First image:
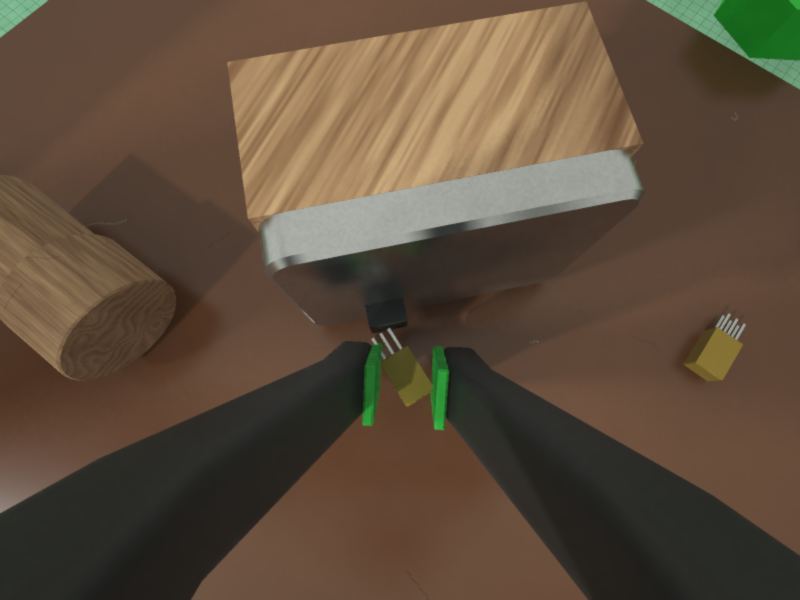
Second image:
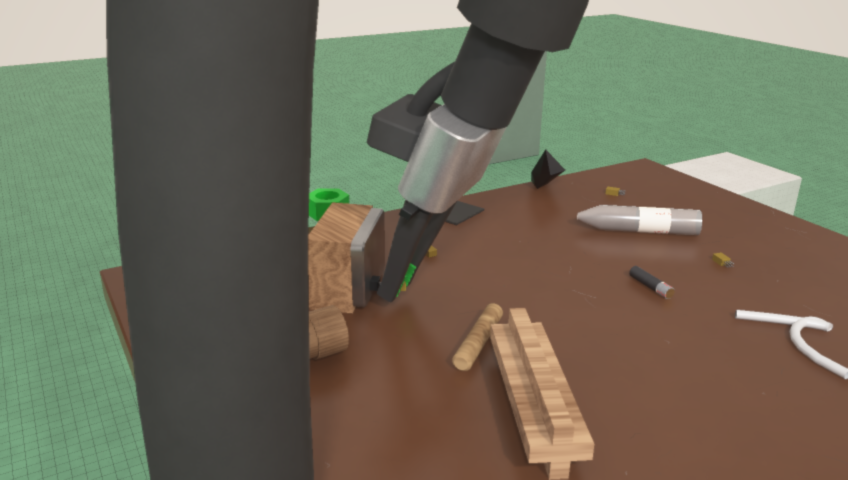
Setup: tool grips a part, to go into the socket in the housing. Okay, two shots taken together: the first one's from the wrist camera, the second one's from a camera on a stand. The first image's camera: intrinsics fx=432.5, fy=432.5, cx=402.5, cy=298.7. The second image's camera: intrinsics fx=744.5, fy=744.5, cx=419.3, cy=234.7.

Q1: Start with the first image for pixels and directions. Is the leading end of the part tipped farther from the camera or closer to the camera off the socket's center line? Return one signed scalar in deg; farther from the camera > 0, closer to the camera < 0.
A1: -2
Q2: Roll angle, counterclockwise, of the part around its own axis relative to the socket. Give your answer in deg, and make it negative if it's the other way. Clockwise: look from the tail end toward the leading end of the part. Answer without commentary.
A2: 0
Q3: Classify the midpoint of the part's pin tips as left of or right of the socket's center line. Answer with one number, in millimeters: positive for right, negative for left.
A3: -2.6
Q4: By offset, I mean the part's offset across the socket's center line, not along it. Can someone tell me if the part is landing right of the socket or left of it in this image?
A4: It's landing left of it.
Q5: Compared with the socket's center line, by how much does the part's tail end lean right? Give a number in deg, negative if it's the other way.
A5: 20
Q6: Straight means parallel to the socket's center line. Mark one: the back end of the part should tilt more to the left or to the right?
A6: left
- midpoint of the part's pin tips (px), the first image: [380, 334]
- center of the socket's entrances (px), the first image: [389, 327]
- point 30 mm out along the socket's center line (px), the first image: [412, 439]
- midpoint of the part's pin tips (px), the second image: [379, 286]
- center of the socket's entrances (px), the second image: [379, 283]
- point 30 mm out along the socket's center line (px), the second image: [416, 286]
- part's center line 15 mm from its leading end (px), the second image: [398, 285]
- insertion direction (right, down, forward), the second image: [-0.99, -0.08, 0.15]
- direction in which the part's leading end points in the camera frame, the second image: [-0.98, 0.04, -0.18]
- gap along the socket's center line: 1.2 mm
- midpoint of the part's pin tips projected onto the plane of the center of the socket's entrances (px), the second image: [378, 286]
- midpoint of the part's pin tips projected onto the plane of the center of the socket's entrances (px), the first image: [379, 330]
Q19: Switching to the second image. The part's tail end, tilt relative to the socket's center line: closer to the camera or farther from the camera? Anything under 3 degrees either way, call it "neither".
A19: farther
